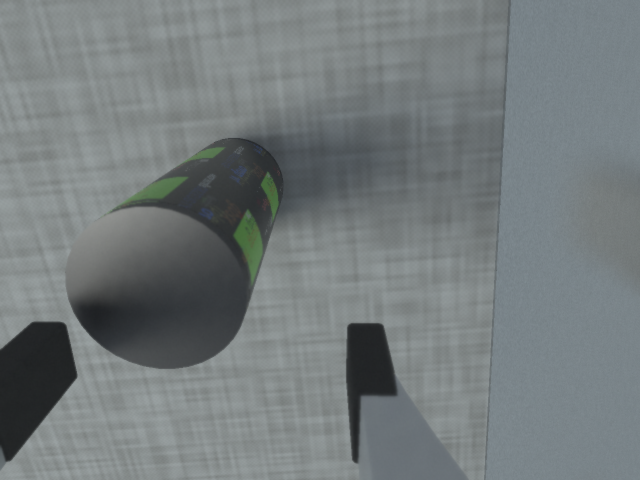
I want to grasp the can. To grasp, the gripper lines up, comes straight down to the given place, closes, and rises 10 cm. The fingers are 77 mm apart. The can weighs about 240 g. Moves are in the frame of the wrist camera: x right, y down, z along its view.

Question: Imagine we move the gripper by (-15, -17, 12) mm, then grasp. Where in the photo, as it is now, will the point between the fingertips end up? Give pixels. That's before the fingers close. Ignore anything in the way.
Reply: (169, 286)

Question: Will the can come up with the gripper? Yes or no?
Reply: Yes

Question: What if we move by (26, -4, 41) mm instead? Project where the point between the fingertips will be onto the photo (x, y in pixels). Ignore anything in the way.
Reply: (305, 312)

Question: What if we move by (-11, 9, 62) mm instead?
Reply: (218, 335)
